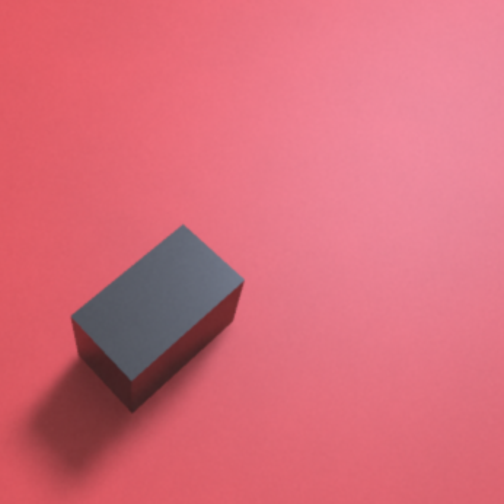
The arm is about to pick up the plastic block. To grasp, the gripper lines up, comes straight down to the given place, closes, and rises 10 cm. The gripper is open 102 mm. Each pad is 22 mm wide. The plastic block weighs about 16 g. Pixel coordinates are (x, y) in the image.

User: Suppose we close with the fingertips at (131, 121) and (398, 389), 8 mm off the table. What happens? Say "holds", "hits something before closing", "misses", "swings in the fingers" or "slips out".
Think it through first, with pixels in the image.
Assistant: Way in: clear.
Between the pads: nothing. They close 5 mm to the side of it.
Answer: misses
